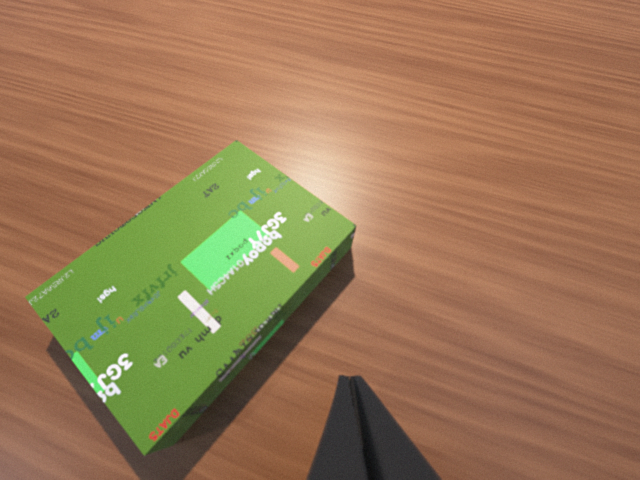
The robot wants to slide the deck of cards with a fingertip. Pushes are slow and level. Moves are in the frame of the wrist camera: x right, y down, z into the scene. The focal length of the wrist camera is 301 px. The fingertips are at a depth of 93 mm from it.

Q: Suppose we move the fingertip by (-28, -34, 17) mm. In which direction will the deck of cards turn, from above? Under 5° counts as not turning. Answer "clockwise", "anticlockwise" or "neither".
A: anticlockwise

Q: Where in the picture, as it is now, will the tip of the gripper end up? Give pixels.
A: (266, 275)

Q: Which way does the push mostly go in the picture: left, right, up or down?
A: up

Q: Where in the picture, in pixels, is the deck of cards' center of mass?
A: (209, 268)

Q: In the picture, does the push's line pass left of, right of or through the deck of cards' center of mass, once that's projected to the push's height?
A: Right of it

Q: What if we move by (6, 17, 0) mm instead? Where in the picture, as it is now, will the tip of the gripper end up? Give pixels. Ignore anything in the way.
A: (369, 444)

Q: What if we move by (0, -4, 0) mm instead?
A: (348, 378)
